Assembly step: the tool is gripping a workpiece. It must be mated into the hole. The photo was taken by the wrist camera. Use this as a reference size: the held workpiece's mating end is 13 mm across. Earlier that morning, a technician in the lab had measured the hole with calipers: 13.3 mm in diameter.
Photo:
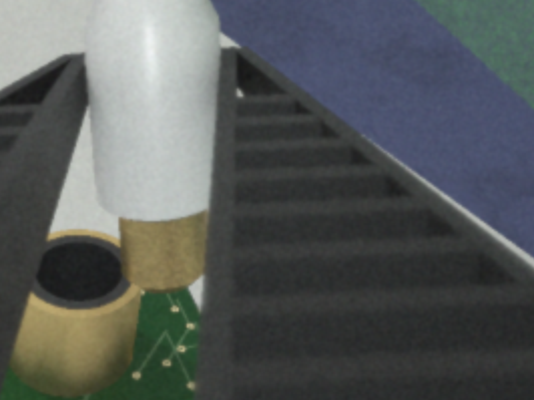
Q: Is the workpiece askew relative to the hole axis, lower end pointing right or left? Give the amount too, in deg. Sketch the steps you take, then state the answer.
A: Lower end at x=166, y=276
30 mm back along its center line: x=155, y=84
If it were straight, that would be at x=192, y=100
The difference has a component of 38.4 px left
At about 7.19 px/mm, that's 38.4 / 7.19 = 5.3 mm
Its upper end leans asin(5.3 / 30) = 10° that way, so its lower end points right
Answer: 10° right

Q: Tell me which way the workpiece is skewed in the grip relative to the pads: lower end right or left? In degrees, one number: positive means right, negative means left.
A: 0

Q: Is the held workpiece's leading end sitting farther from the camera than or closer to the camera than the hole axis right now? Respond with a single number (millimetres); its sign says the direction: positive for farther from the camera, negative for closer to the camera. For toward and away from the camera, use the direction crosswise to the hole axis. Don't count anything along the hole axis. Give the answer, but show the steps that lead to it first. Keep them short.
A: Lower end at x=166, y=276, hole at x=79, y=270
Gap along the axis ≈ 4.6 mm
Pushed straight in, it lands at x=163, y=301
Its miss has a component of 22.9 px closer to the camera
Scale that way ≈ 4.6 px/mm
Offset = 22.9 / 4.6 = 5.0 mm
Answer: -5.0

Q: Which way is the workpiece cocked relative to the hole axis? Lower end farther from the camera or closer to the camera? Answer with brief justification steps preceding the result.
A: If it were straight, the workpiece would be seen about 50° from end-on
It's seen about 59° from end-on
Its upper end leans 59 - 50 = 9° farther from the camera, so its lower end points closer to the camera
Answer: Closer

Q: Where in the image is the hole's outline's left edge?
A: x=35, y=266

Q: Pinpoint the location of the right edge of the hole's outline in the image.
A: x=122, y=274

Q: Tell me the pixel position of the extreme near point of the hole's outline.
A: x=73, y=301

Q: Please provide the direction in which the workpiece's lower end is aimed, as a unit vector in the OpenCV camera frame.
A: [0.03, 0.98, 0.21]
